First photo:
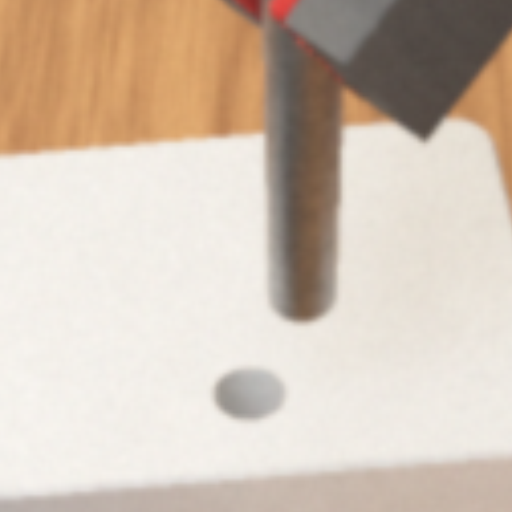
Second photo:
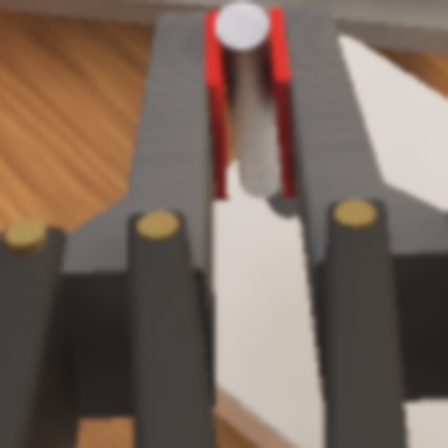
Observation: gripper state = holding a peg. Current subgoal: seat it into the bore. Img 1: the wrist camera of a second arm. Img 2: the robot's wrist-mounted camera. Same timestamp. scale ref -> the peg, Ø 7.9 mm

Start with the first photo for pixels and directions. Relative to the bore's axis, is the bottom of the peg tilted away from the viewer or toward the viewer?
Away

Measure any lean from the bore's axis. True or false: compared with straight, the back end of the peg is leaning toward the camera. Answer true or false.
true

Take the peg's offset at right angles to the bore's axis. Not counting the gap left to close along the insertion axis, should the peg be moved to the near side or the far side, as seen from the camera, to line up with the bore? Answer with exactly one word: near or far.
far

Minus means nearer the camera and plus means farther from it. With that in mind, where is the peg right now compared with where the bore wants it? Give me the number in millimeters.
-3.6 mm
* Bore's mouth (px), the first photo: [249, 393]
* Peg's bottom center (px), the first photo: [301, 295]
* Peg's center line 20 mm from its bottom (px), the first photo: [303, 167]
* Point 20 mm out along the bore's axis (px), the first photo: [246, 268]
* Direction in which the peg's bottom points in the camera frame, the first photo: [0.07, 0.46, 0.88]
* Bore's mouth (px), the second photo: [287, 196]
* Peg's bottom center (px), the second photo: [259, 178]
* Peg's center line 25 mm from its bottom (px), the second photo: [253, 121]
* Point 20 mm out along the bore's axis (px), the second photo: [295, 165]
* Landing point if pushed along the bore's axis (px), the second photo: [254, 208]
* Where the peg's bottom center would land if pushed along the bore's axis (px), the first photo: [300, 414]

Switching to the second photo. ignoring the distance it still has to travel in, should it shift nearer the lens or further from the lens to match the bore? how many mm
further from the lens, 3.9 mm

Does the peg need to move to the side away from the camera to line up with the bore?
Yes
